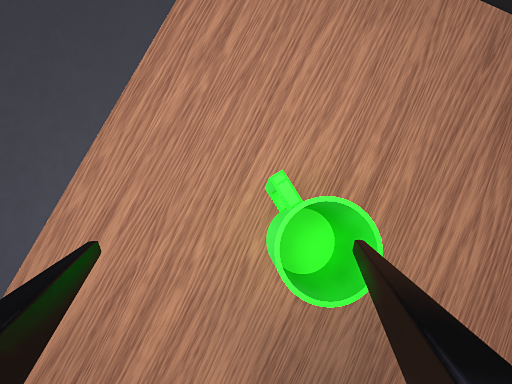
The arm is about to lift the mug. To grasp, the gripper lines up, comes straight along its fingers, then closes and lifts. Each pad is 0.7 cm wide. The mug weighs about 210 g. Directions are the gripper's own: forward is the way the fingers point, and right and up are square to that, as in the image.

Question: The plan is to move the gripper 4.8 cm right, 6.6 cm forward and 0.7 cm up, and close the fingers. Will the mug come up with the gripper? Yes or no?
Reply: No

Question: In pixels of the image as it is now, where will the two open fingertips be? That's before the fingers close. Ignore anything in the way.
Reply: (226, 168) and (395, 168)

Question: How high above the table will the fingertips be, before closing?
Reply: 11.1 cm

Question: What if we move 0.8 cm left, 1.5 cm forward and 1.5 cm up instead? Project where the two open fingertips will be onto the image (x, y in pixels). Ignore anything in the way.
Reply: (88, 197) and (330, 197)

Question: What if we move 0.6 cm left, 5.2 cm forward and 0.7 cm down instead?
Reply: (135, 198) and (311, 198)

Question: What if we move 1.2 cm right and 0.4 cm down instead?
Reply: (131, 254) and (379, 253)

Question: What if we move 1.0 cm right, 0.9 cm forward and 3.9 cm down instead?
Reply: (149, 293) and (353, 291)

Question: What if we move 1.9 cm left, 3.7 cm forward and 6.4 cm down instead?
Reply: (125, 285) and (287, 284)

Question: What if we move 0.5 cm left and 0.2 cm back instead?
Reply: (85, 249) and (343, 248)

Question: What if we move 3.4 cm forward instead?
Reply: (132, 204) and (332, 204)
